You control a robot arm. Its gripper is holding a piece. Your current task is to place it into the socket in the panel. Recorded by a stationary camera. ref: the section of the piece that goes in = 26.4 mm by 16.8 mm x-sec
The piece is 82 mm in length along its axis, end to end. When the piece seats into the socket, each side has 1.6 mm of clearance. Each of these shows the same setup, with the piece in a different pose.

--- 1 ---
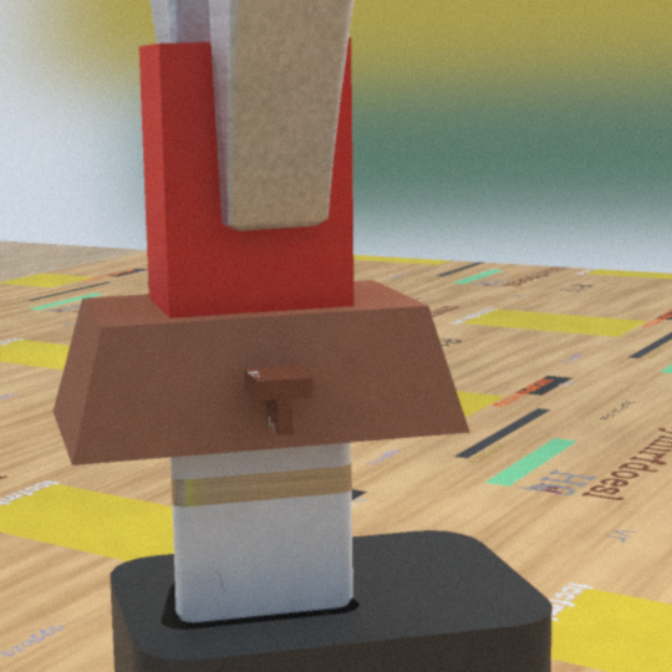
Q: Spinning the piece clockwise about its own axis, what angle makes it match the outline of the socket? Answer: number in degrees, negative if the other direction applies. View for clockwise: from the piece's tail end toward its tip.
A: 0.0

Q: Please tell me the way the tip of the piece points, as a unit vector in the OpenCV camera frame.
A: [0.03, 0.98, 0.19]

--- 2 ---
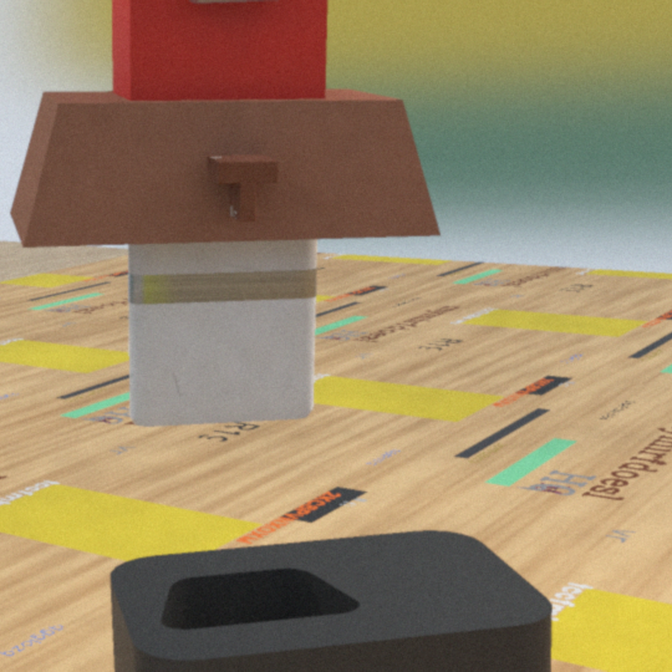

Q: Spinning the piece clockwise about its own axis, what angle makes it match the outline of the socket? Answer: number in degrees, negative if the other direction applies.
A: 0.0

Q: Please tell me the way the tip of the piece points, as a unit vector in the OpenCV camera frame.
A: [0.00, 0.97, 0.23]

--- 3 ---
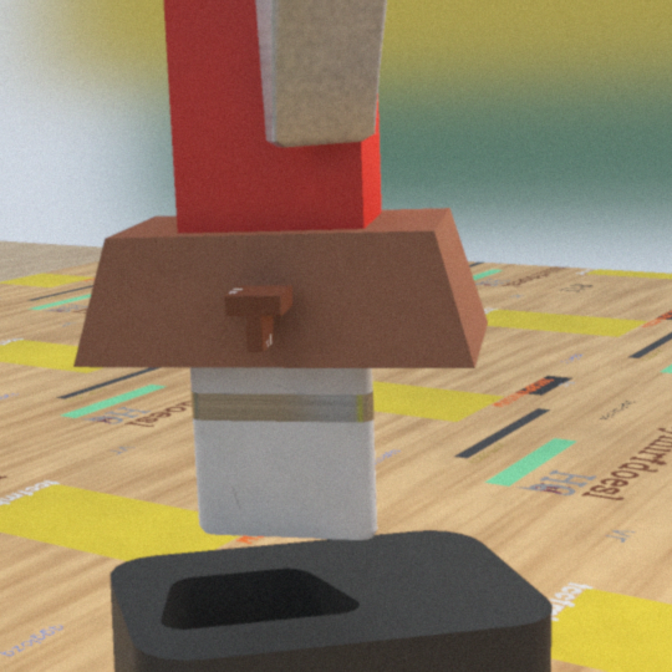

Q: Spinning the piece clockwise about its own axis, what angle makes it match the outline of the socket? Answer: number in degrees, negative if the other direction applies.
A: -25.4

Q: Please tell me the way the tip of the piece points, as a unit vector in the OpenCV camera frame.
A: [0.06, 0.98, 0.20]

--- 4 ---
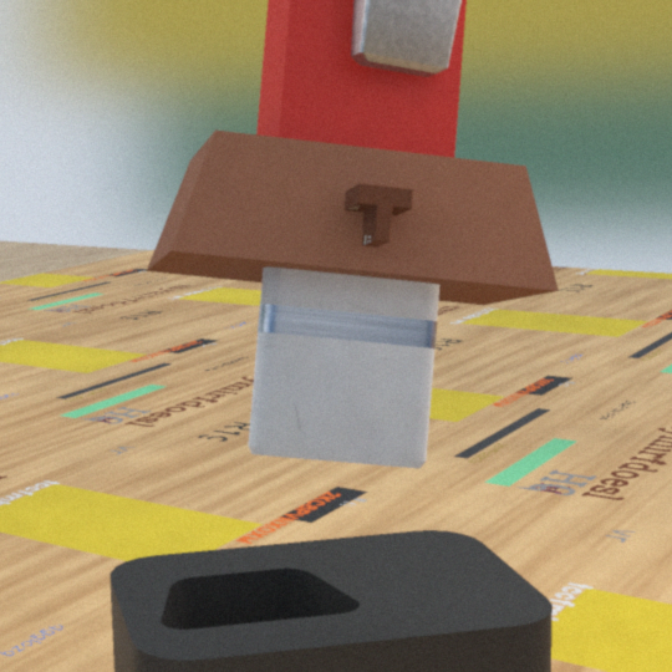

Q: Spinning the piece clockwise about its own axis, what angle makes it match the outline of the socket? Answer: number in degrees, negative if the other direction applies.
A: -2.6

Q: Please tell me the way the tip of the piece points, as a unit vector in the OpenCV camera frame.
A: [-0.09, 0.99, -0.06]

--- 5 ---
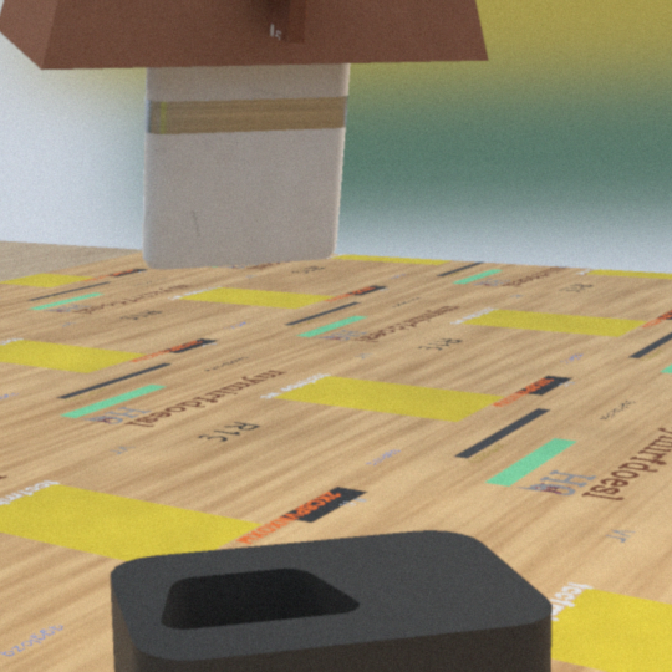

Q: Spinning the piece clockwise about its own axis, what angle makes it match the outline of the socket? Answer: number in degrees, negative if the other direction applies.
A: 6.7

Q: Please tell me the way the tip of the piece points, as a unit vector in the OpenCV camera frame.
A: [-0.03, 0.93, 0.36]

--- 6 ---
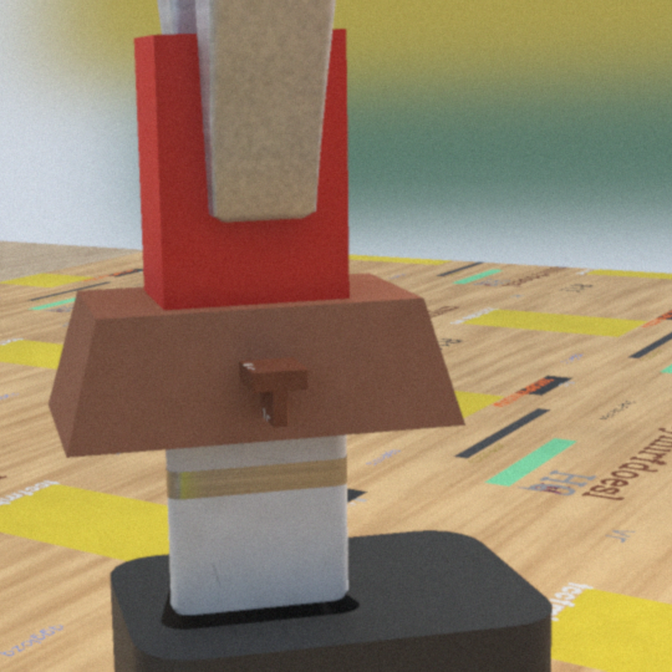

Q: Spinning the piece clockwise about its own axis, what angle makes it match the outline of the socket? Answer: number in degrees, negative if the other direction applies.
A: 0.0

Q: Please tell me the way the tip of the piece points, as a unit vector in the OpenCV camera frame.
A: [0.03, 0.98, 0.19]

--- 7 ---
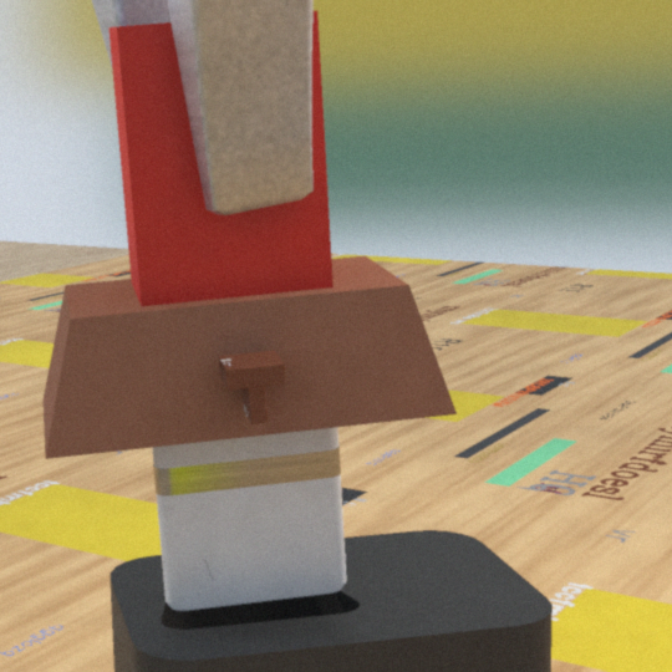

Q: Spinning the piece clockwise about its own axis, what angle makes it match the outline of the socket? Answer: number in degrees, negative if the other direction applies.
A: -3.9

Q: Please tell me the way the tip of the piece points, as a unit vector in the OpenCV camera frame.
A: [0.08, 0.97, 0.22]

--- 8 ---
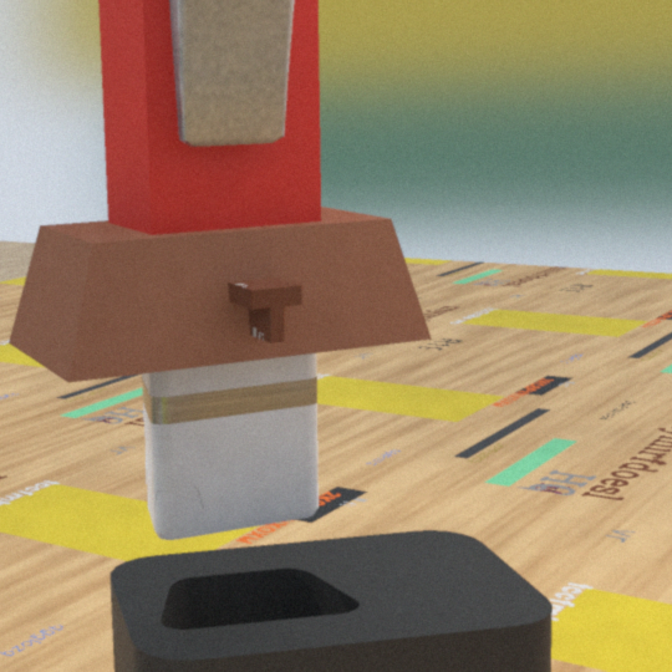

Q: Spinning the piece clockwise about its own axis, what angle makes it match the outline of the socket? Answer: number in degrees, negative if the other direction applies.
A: 11.9

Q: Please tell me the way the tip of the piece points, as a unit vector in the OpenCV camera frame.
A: [0.03, 0.98, 0.19]
